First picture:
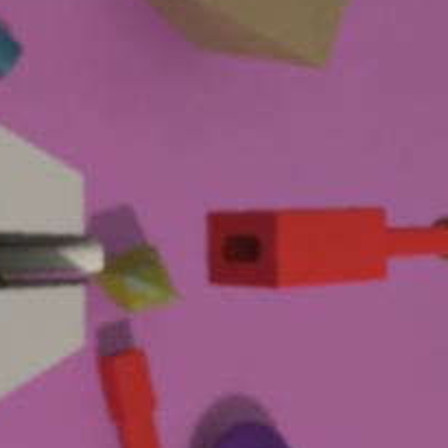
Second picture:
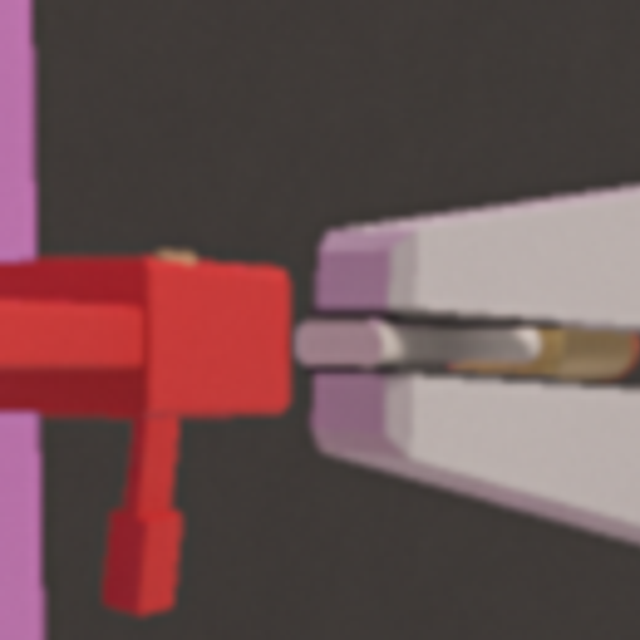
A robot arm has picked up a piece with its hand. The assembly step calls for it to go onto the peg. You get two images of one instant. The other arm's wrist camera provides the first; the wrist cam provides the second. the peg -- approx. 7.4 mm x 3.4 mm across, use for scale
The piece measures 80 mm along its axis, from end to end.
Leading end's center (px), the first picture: (240, 248)
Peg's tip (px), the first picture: (87, 255)
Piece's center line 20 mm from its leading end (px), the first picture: (342, 243)
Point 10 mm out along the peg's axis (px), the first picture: (158, 252)
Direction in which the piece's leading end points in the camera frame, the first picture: [-0.81, 0.01, -0.58]
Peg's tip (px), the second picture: (338, 344)
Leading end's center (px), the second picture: (199, 340)
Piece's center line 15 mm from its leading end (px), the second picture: (98, 338)
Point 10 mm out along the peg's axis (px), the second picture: (298, 344)
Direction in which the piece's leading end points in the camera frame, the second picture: [0.58, 0.08, 0.81]
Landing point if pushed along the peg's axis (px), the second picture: (308, 340)
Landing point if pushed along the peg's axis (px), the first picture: (77, 257)

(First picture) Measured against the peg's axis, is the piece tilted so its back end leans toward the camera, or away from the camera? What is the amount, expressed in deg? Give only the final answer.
5° away

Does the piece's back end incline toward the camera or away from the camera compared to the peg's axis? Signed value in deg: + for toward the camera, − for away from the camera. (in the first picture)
-5

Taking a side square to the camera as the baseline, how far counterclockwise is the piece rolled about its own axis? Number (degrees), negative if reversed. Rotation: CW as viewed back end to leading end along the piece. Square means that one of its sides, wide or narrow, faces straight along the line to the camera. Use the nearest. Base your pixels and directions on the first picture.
3

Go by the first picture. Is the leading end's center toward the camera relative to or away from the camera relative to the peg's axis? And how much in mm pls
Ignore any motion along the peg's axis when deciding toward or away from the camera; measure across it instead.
2.6 mm away

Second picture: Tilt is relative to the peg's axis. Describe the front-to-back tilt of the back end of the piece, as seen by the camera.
Leaning away from the camera

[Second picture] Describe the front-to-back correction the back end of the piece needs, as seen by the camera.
Leaning toward the camera
